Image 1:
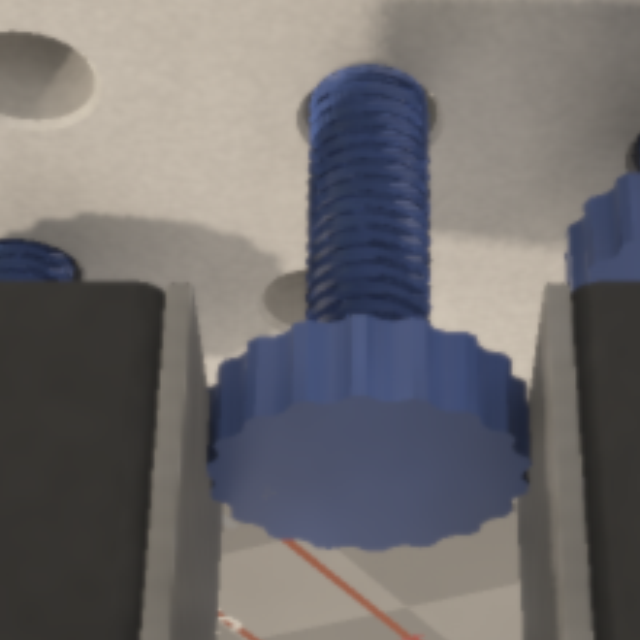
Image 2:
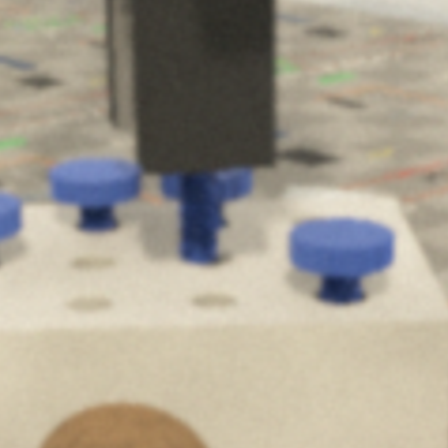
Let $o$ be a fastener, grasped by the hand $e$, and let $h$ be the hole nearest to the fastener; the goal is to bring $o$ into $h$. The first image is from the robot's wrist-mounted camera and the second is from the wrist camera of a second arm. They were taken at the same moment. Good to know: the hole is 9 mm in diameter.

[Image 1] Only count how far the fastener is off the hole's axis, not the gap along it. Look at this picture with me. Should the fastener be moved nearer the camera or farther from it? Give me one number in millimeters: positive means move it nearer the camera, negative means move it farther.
-2 mm
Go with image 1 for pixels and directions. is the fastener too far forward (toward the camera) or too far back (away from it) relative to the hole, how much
too far forward, 2 mm
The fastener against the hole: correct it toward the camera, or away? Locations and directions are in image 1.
away
